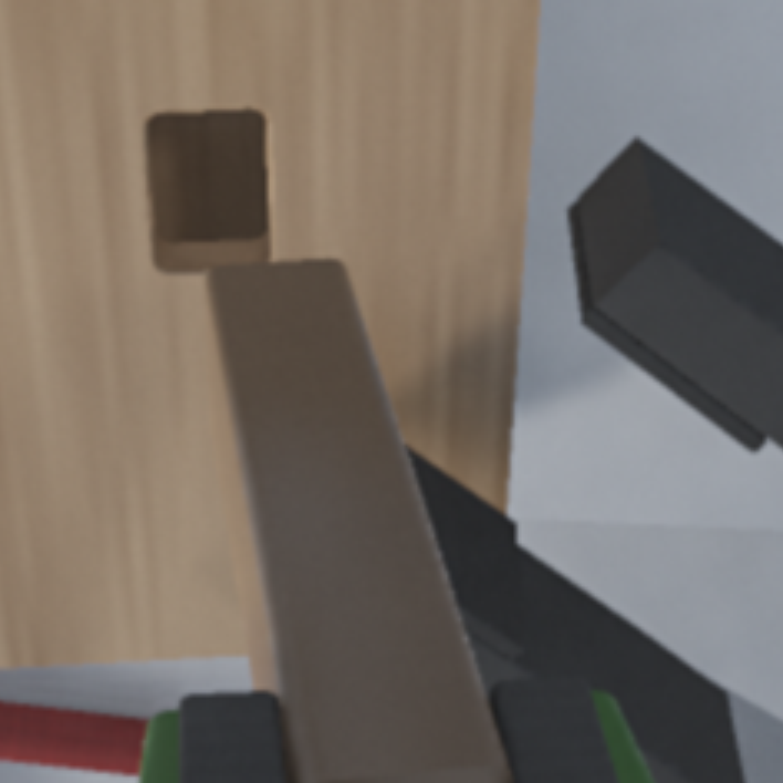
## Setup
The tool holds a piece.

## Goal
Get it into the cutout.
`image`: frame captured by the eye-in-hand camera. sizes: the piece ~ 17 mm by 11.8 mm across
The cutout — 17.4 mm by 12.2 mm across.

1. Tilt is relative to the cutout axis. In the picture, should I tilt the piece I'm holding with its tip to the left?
No

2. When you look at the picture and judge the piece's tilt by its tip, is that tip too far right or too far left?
The tip is too far left.

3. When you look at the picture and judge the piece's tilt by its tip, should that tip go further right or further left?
The tip should go further right.

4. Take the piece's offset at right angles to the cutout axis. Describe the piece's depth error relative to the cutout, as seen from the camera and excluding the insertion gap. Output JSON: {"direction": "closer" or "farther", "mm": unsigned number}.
{"direction": "closer", "mm": 2}

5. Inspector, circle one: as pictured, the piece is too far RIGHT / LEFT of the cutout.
Right

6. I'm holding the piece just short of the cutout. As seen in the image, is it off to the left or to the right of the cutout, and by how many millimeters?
To the right, 5 mm
